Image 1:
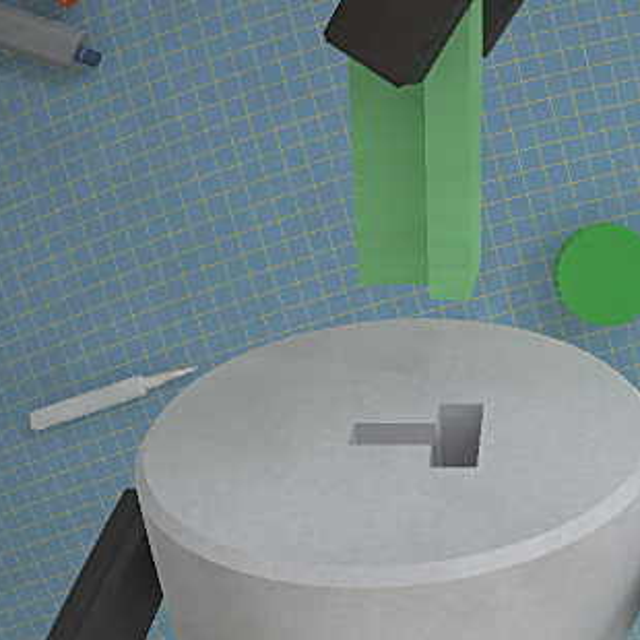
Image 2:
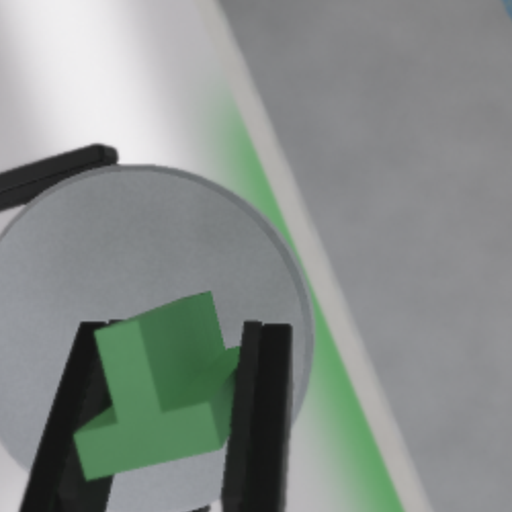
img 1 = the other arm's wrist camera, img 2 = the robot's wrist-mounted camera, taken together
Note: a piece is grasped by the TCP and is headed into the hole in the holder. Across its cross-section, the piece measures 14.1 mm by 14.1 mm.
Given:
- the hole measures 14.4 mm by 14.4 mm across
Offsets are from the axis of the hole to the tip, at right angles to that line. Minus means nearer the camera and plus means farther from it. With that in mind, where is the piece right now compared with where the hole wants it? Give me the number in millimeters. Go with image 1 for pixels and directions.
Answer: +18.9 mm

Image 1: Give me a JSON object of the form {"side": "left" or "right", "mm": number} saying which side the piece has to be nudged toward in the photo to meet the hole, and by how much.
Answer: {"side": "left", "mm": 1.2}
